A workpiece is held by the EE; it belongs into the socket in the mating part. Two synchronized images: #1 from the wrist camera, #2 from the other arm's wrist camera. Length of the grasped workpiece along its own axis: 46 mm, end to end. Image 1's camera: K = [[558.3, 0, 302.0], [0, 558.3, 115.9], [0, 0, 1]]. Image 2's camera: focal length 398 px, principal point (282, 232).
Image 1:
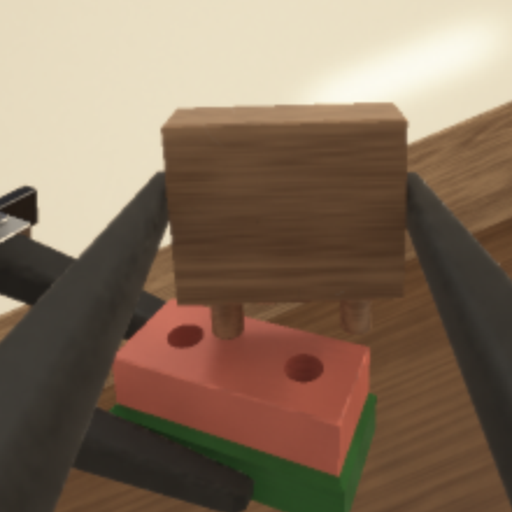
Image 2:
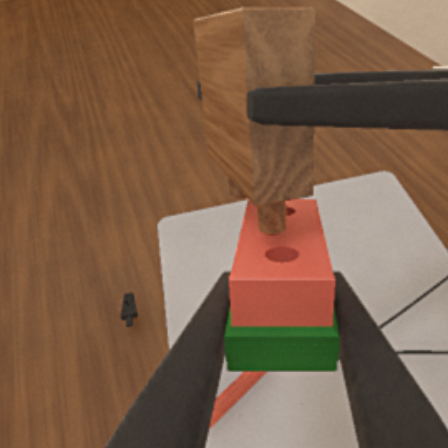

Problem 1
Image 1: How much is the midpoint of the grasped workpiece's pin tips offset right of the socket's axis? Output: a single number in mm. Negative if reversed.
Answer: 10

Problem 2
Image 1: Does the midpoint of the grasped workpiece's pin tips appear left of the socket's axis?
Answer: No

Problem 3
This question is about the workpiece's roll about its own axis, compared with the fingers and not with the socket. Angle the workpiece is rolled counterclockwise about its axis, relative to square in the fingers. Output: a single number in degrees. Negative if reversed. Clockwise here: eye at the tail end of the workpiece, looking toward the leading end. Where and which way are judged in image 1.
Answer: -0.1

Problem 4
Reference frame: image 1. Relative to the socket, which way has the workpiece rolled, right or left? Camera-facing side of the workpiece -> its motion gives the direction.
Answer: Right

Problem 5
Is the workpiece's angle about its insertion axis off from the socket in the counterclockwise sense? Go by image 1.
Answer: Yes.

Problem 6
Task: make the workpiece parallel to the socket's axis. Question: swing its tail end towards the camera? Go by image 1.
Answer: Yes

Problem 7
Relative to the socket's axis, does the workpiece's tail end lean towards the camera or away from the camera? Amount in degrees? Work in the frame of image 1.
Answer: 2.3° away

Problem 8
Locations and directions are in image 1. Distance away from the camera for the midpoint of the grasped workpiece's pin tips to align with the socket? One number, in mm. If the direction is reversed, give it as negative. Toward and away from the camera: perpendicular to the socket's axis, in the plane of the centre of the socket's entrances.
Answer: -3

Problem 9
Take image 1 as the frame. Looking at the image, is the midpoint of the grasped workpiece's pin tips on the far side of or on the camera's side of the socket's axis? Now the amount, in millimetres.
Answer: 3 mm to the far side

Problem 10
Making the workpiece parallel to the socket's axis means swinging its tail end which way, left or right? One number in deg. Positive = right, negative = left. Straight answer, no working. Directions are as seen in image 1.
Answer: 1.2
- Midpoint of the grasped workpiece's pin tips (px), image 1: (292, 329)
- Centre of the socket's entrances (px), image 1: (242, 351)
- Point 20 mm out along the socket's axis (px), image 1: (238, 263)
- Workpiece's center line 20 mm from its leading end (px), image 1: (289, 240)
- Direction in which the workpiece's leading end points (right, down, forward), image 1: [0.03, 0.97, 0.25]
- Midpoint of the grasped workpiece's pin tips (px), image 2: (255, 210)
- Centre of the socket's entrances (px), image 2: (282, 230)
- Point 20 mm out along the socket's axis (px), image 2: (282, 150)
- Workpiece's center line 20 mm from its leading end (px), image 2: (250, 135)
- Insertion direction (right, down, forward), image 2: [0.00, 0.91, 0.41]
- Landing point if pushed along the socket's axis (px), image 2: (255, 218)
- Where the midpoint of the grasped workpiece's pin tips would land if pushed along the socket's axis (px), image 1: (292, 338)

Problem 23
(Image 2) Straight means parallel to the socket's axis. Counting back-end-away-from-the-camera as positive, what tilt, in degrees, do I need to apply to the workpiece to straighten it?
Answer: 2.0 degrees

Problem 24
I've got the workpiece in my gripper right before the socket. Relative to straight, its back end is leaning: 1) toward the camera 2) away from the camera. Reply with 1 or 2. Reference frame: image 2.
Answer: 1
